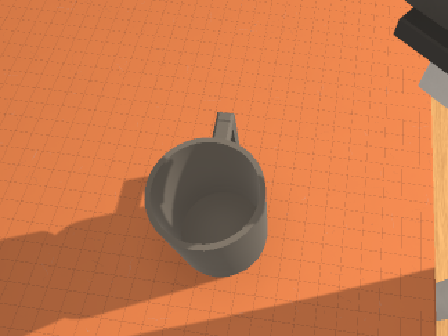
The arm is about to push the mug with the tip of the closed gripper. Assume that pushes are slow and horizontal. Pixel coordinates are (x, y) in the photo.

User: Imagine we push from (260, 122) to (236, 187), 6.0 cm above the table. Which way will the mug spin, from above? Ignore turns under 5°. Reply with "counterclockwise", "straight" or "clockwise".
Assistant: clockwise
